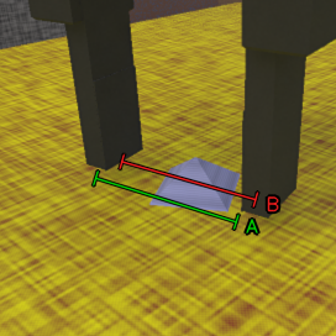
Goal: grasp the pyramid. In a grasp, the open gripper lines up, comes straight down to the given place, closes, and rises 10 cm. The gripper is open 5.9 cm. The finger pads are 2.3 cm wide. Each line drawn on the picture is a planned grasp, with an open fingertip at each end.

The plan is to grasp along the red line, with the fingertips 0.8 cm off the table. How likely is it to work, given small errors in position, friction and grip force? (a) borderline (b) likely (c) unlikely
c
